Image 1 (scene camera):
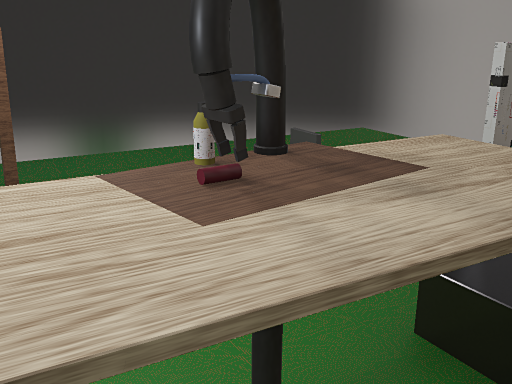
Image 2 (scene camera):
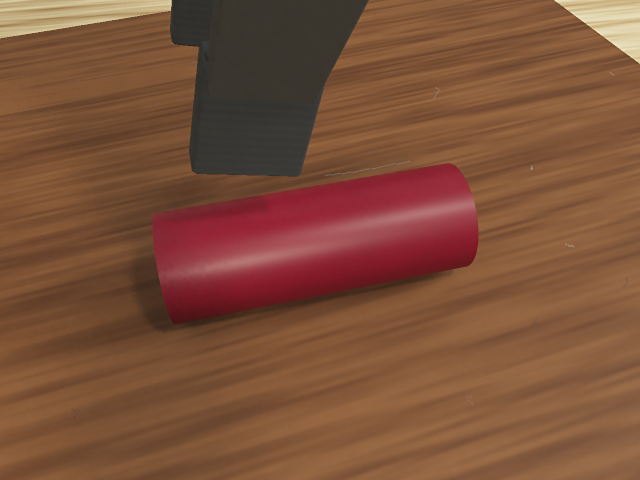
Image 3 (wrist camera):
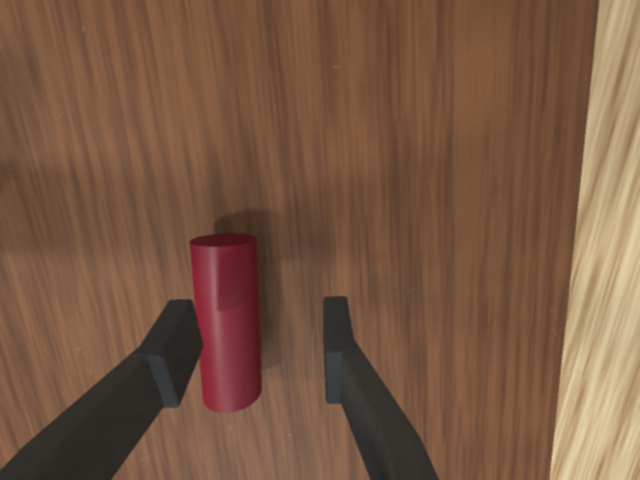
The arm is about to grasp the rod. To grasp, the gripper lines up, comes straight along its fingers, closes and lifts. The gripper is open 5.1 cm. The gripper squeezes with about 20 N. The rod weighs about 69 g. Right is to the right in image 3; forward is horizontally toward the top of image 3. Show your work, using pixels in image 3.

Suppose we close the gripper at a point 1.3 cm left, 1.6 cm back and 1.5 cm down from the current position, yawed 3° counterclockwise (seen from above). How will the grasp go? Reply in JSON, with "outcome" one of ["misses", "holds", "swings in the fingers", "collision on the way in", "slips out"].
Open fingertips: (185, 343) and (293, 336)
Their height above the table: 4.1 cm
Way in: clear.
Between the pads: nothing. They close 0.5 cm short of it.
Answer: {"outcome": "misses"}
